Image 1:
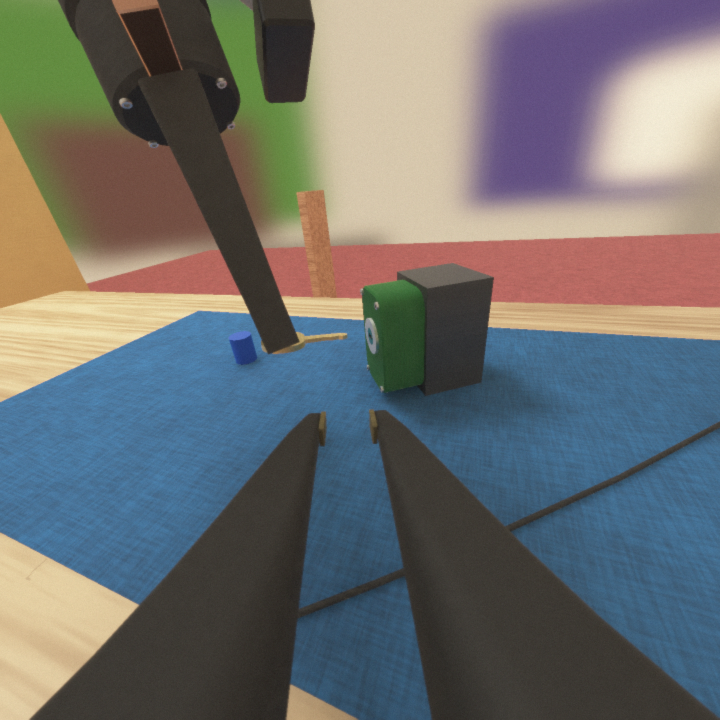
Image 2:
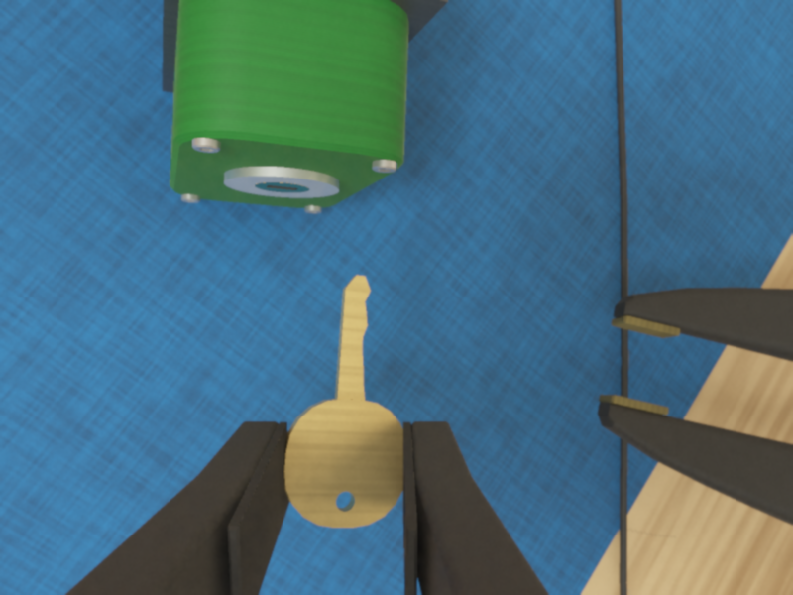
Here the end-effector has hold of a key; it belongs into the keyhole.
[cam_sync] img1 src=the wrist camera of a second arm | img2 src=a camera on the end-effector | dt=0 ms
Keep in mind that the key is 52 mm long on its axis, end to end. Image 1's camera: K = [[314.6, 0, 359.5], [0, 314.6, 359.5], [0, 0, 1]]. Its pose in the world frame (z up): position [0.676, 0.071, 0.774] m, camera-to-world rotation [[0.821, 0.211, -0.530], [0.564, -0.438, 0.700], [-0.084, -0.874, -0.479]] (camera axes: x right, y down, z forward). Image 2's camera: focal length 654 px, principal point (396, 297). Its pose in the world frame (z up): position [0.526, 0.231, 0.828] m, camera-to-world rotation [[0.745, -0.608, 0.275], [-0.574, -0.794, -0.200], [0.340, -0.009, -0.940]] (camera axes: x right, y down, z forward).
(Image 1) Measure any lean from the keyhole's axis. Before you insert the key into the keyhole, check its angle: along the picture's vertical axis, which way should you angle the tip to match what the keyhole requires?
Up

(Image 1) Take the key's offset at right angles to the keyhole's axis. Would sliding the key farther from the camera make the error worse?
No

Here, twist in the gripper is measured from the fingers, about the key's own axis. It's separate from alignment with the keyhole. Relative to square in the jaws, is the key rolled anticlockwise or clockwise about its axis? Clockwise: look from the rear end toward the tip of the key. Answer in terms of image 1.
clockwise

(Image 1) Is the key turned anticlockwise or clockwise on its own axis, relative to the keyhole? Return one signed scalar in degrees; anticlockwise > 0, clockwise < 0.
2

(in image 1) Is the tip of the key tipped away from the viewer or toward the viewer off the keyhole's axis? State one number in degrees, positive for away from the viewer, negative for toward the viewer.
-1

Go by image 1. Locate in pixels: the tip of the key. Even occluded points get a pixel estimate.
(347, 335)

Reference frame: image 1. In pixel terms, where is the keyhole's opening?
(370, 336)

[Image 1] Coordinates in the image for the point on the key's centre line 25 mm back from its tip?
(307, 339)

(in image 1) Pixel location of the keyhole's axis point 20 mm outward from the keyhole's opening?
(342, 341)

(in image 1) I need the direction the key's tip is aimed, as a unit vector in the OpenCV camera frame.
[0.98, -0.11, 0.18]

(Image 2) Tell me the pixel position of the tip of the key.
(359, 276)

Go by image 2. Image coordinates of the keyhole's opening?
(282, 187)

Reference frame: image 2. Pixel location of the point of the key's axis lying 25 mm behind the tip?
(351, 393)

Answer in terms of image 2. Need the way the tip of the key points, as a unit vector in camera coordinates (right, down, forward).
[0.06, -0.99, 0.11]

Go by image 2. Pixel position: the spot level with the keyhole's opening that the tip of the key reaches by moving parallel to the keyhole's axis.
(362, 186)

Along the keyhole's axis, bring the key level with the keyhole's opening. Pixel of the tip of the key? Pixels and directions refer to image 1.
(376, 330)
